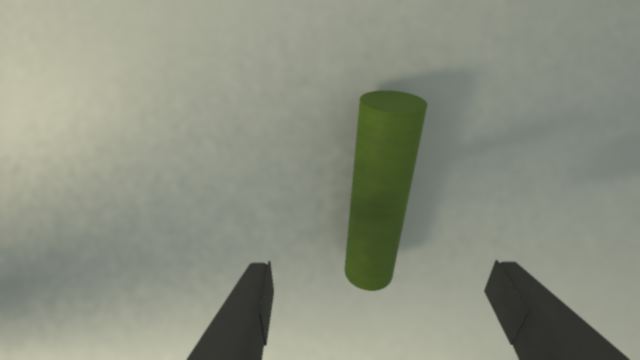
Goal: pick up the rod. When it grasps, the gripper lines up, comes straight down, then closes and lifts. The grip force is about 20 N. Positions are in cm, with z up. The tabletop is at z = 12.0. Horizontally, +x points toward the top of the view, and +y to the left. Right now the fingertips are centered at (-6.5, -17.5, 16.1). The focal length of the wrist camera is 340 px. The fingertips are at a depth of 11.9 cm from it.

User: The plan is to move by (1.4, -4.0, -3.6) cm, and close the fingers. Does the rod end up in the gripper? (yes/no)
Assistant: no
